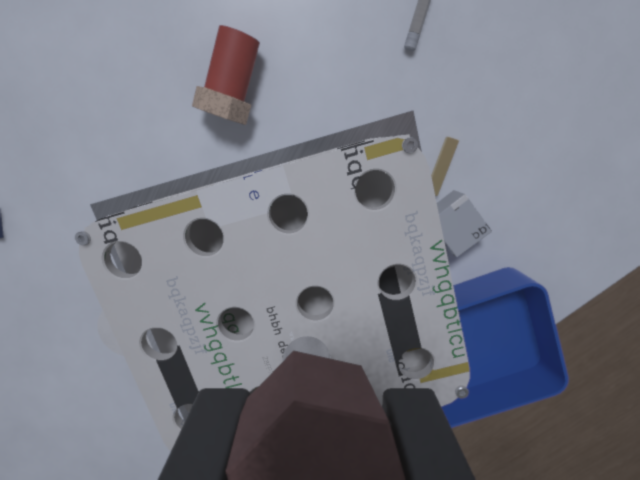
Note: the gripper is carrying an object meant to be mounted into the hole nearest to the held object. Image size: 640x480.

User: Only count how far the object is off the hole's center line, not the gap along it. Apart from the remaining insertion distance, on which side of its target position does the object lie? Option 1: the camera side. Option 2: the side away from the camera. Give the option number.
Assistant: 2

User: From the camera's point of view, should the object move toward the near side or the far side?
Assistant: Toward the near side.

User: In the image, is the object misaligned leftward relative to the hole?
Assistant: Yes

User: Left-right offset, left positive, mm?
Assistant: 3 mm

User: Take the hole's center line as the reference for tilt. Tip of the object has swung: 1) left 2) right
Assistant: 1

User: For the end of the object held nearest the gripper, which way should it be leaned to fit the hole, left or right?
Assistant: left

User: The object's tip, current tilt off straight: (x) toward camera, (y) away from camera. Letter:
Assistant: y

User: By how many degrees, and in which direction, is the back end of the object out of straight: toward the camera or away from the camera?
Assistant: 11°, toward the camera

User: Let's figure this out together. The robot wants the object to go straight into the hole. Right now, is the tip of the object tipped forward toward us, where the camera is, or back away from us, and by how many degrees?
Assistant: Back away from us, 11 degrees.
